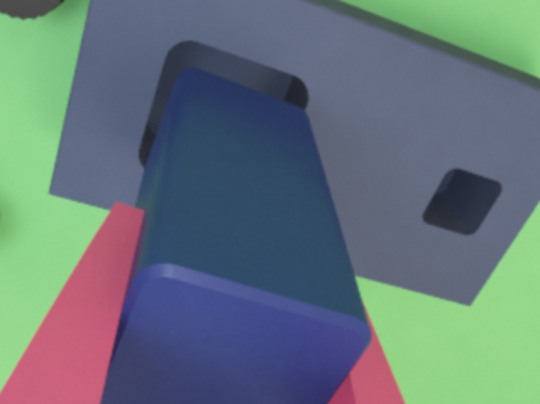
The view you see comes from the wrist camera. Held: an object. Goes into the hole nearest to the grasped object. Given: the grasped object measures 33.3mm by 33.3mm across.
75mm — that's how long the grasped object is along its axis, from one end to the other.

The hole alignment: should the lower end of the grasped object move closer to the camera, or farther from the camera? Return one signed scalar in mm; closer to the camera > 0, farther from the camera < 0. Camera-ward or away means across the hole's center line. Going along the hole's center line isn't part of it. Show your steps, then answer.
Tip at (224,146), hole at (222,127)
Gap along the axis ≈ 9.5 mm
Pushed straight in, it lands at (223,132)
Its miss has a component of 5.2 px farther from the camera
Scale that way ≈ 3.62 px/mm
Offset = 5.2 / 3.62 = 1.4 mm
Answer: 1.4
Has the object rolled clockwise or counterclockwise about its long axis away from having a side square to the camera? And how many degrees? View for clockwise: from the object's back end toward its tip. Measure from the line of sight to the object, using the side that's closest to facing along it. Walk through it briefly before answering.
Across its tip, its midline runs from (164,125) to (282,166)
Square to the camera, that would run from (161,145) to (287,147)
So it's rolled about 20° clockwise
Answer: 20 degrees clockwise
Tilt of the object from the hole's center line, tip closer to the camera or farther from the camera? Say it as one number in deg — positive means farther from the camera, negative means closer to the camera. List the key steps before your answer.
If it were straight, the object would be seen about 22° from end-on
It's seen about 26° from end-on
Its back end leans 26 - 22 = 4° farther from the camera, so its tip points closer to the camera
Answer: -4
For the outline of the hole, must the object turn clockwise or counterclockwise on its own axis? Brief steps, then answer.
Across its tip, its midline runs from (164,125) to (282,166)
Matched to the hole, that would run from (163,127) to (283,164)
So it's rolled about 2° clockwise
Answer: Counterclockwise
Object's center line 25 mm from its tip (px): (224,199)
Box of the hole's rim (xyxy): [133, 33, 316, 207]
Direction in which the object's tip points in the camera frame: [-0.04, -0.55, 0.83]
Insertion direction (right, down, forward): [-0.08, -0.49, 0.87]
